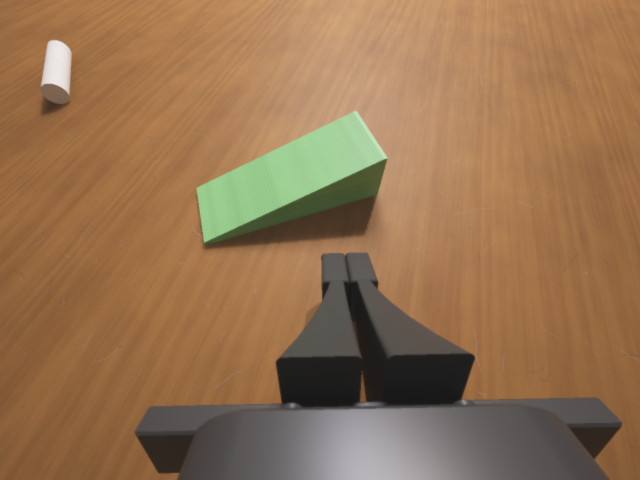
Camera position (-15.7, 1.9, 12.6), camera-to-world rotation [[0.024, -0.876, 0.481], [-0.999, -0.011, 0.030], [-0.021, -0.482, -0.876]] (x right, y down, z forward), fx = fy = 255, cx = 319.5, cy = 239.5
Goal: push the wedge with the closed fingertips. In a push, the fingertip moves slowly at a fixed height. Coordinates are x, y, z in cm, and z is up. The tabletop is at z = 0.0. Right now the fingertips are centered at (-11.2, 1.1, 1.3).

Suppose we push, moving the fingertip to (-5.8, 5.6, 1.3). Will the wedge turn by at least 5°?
Yes

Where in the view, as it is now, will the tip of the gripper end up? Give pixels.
(263, 182)
